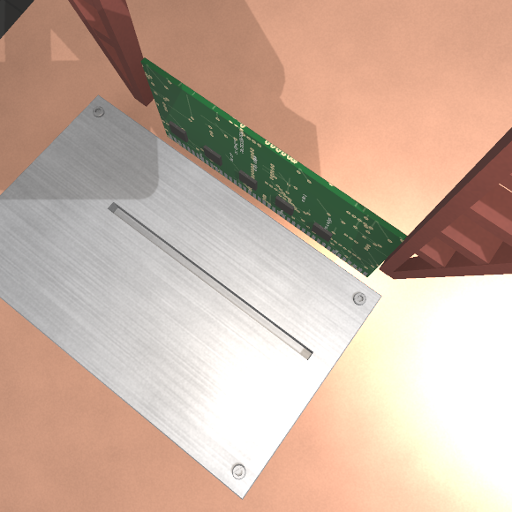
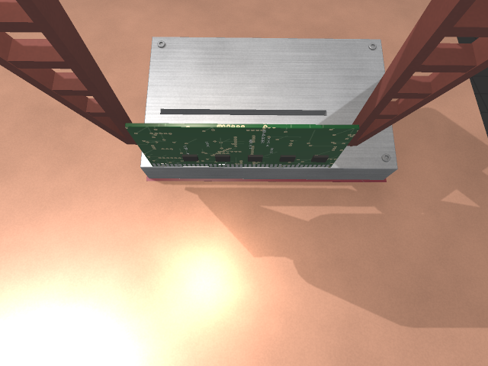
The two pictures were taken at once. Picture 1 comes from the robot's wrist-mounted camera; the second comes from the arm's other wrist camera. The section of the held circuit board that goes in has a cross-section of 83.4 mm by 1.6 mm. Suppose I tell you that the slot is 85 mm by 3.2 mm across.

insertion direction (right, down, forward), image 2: [-0.01, 0.29, 0.96]

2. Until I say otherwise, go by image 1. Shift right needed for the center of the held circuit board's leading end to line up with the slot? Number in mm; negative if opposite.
-22.8

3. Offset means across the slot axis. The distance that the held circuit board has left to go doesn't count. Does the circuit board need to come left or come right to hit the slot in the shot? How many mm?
Left, 22.8 mm
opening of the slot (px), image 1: [206, 277]

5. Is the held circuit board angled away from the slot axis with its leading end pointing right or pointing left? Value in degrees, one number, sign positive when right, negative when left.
0
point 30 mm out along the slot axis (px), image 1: [195, 254]
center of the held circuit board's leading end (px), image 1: [264, 202]
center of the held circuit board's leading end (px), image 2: [241, 165]
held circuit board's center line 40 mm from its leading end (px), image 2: [242, 128]
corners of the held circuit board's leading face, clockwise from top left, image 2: [156, 163], [326, 164], [326, 167], [156, 166]
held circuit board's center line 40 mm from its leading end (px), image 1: [266, 147]

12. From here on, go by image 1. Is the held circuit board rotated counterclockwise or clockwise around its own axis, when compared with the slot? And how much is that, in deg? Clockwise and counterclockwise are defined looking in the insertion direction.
0°

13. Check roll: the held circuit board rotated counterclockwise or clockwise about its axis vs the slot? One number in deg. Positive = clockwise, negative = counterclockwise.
0
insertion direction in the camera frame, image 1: [-0.01, 0.29, 0.96]
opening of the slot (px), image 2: [243, 112]
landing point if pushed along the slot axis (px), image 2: [241, 169]
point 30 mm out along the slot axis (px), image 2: [244, 78]

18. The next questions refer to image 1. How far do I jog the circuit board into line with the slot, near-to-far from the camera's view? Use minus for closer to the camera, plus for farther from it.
-21.1 mm

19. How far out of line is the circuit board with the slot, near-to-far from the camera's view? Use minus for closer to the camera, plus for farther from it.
+21.1 mm
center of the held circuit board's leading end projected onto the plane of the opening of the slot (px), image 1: [264, 208]
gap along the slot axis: 6.1 mm
